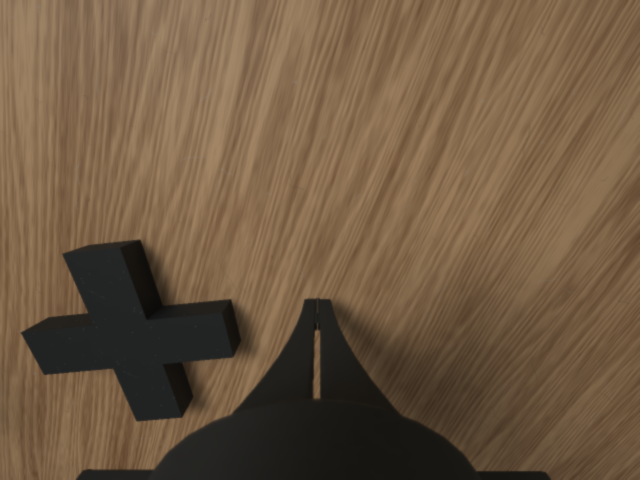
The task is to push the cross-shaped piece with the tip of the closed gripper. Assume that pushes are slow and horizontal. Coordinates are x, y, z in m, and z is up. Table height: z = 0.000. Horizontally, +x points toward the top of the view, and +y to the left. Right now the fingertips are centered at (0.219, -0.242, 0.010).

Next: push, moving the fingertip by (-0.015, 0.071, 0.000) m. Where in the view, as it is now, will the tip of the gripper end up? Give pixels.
(192, 324)

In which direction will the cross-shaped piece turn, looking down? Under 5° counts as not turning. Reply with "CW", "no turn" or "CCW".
no turn

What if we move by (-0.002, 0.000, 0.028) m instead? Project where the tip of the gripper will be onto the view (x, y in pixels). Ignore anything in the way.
(317, 339)

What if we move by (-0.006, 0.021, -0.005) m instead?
(281, 307)

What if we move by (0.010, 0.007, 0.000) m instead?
(303, 284)
